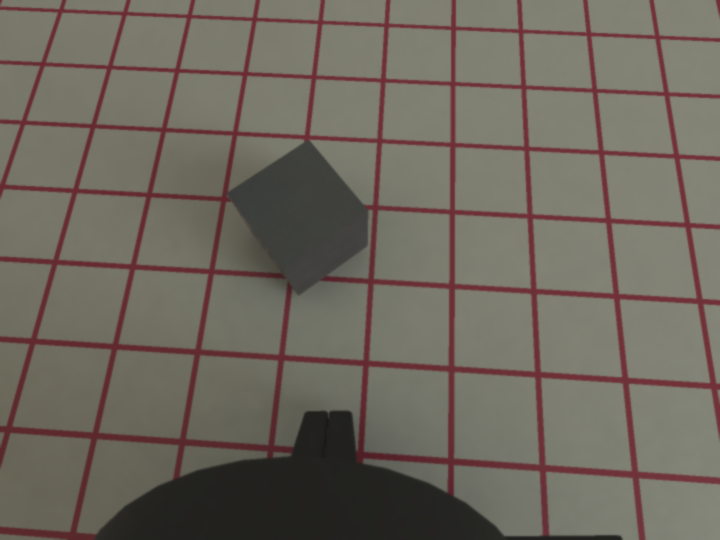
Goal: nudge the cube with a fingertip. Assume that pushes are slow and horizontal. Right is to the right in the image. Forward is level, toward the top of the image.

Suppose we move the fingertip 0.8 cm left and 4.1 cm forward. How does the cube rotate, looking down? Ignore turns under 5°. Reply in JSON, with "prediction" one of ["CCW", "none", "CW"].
{"prediction": "CW"}
